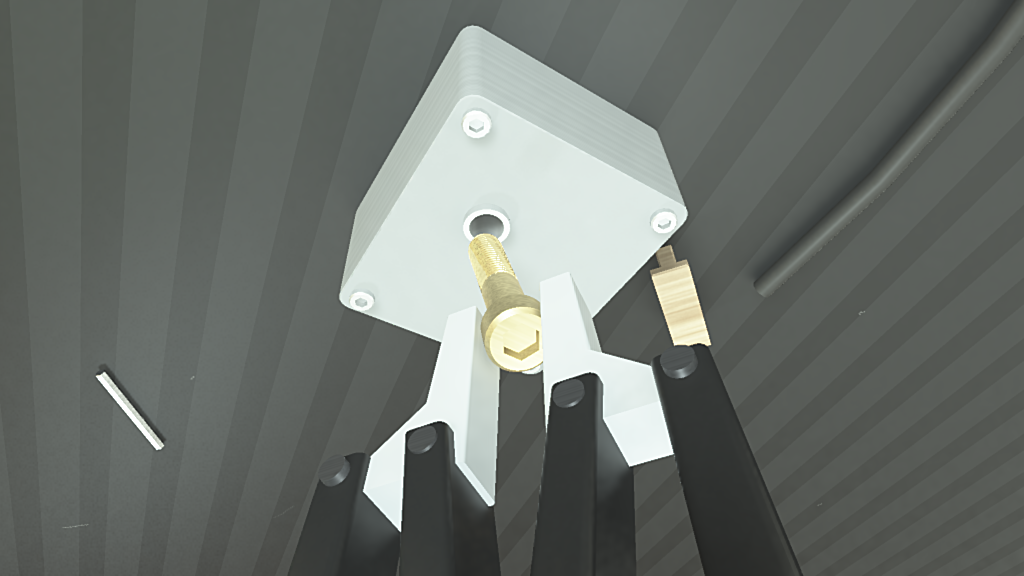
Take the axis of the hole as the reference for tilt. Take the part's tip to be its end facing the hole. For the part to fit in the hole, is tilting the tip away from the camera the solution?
No
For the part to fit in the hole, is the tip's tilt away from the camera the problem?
Yes
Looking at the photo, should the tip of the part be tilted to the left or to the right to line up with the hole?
To the right.
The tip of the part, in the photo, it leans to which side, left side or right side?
left
